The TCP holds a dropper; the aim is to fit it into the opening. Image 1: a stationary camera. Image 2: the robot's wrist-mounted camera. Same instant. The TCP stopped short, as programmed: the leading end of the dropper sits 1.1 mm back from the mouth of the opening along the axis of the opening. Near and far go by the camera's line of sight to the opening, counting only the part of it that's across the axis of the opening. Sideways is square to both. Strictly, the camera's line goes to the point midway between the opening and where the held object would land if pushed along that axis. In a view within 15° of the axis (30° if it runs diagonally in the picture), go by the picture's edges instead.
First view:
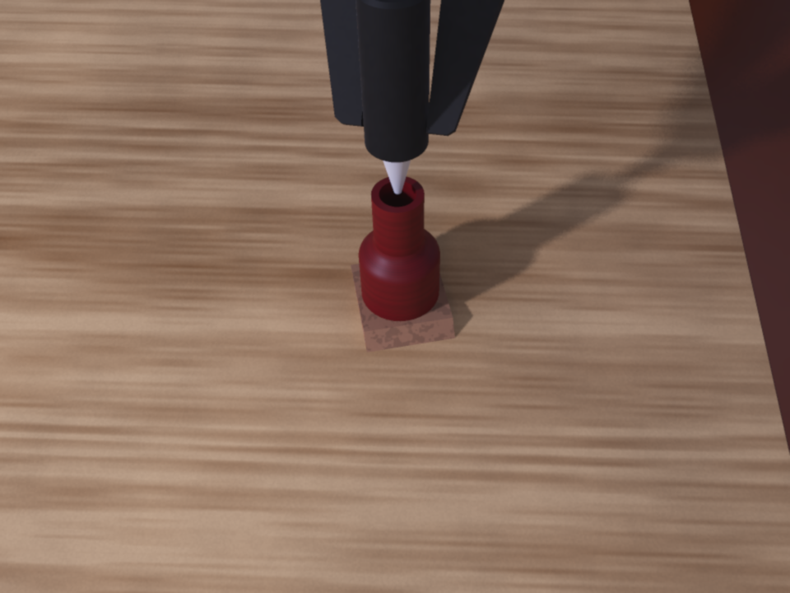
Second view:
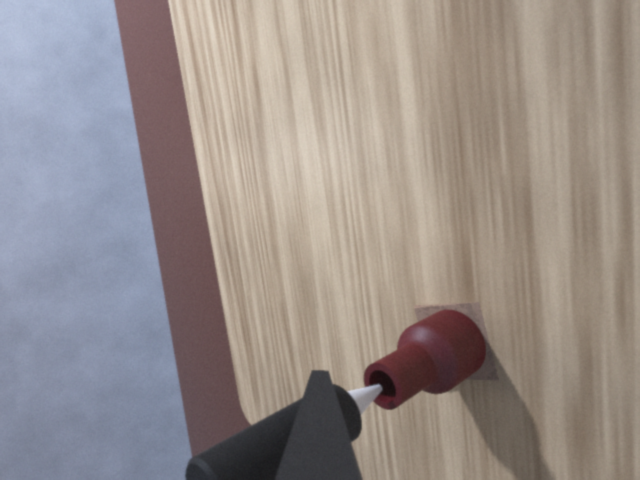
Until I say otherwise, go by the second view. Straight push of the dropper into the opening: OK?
Yes. It's lined up and straight, so push it straight in.
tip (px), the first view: (397, 191)
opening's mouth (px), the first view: (397, 193)
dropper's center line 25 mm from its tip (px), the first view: (396, 121)
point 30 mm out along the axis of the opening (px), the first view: (395, 108)
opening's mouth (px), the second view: (382, 386)
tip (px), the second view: (379, 387)
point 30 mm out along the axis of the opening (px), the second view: (313, 428)
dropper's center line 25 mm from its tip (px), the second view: (323, 422)
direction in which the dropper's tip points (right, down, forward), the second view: [0.70, -0.19, 0.69]
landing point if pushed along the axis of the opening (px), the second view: (381, 386)
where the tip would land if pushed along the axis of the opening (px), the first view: (397, 194)
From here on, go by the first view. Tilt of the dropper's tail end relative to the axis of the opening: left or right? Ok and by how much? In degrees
0.1° right
